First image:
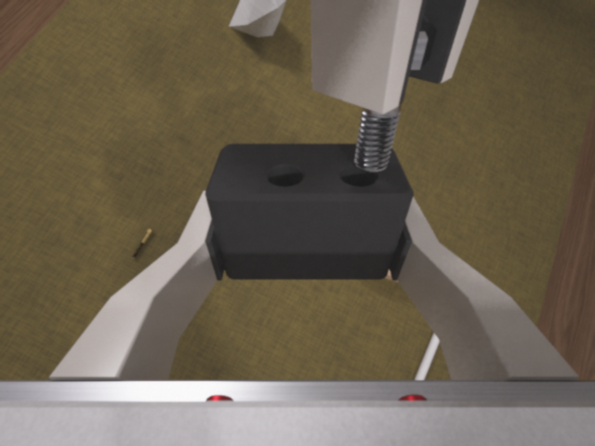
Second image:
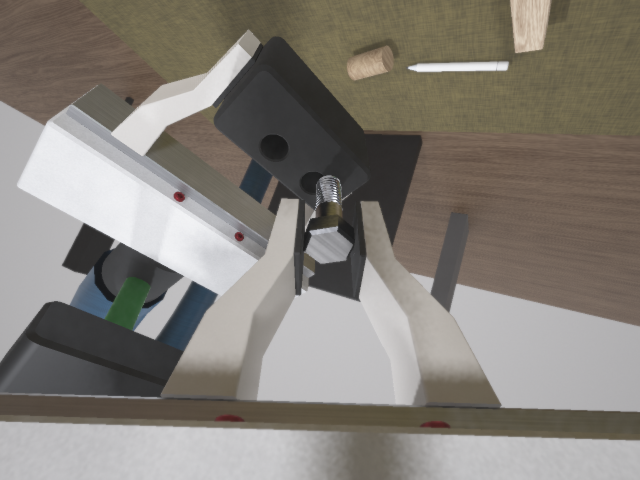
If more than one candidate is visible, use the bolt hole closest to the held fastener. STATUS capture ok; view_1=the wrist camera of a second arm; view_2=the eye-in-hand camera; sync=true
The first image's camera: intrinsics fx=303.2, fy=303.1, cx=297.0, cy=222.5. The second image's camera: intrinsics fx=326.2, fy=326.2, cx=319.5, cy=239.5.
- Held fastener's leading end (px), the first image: (370, 164)
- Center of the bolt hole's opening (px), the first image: (358, 174)
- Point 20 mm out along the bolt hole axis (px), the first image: (369, 105)
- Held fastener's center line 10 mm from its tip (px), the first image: (376, 132)
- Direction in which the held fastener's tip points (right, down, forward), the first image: [0.00, 0.73, 0.68]
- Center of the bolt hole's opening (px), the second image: (313, 183)
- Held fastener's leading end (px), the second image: (328, 185)
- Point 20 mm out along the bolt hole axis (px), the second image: (311, 215)
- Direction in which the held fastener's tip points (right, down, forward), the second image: [0.02, -0.70, 0.71]
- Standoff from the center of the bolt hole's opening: 0.8 mm
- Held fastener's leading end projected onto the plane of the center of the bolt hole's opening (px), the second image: (328, 183)
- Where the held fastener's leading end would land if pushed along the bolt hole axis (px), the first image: (370, 166)
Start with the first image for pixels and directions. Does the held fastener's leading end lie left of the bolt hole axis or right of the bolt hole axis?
Right
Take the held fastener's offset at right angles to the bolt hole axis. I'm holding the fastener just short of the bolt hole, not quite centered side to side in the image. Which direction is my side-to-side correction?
Leftward.
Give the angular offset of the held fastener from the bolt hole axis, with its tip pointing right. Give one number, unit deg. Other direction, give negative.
0
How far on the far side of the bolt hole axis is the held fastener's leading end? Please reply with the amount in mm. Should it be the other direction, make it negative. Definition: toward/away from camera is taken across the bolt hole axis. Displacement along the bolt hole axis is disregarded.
5.3
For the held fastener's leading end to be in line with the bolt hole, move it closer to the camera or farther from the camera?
Closer
